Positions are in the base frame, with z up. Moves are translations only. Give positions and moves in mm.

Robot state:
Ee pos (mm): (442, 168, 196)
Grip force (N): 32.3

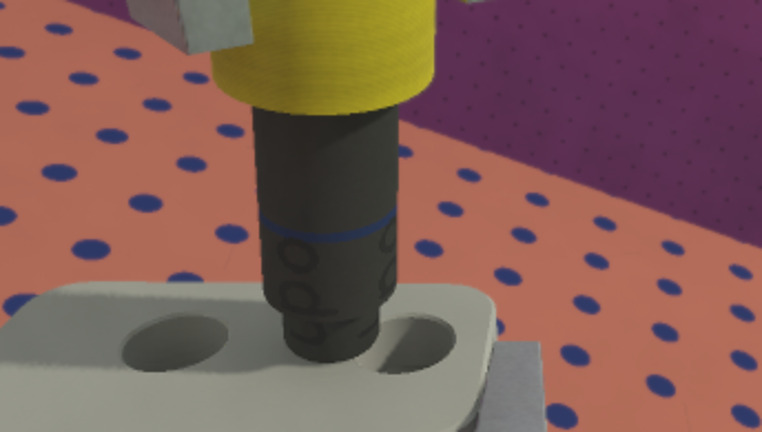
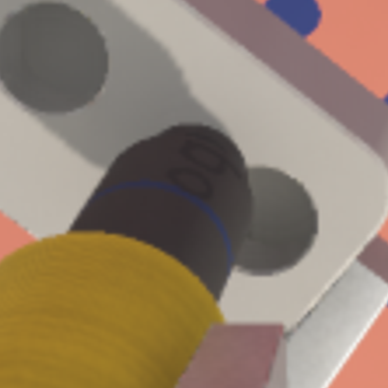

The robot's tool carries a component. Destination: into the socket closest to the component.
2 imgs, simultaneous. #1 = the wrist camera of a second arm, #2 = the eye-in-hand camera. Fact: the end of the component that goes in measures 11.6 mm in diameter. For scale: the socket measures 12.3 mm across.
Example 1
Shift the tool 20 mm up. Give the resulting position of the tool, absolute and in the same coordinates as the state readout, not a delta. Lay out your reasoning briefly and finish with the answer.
Now at (442, 168, 196)
Move by (0, 0, 20)
x: 442 + 0 = 442
y: 168 + 0 = 168
z: 196 + 20 = 216
Answer: (442, 168, 216)
